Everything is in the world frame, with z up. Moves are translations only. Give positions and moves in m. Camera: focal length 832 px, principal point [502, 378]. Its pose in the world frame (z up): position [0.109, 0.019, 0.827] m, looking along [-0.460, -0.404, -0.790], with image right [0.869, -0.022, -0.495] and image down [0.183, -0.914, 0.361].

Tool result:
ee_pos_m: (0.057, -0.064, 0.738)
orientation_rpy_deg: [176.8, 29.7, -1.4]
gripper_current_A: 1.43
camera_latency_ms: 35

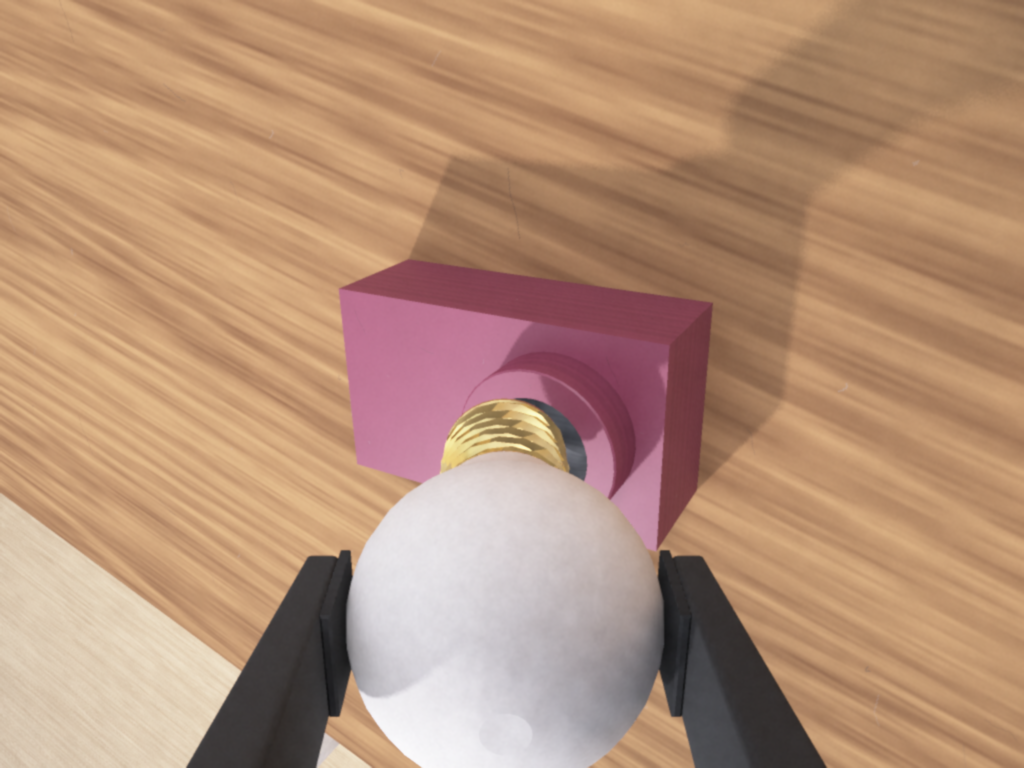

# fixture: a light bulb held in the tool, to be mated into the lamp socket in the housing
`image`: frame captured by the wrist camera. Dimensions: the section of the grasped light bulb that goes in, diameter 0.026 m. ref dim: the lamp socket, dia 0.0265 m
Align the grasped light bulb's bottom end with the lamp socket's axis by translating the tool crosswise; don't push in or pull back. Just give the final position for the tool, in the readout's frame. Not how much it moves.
(0.057, -0.070, 0.738)
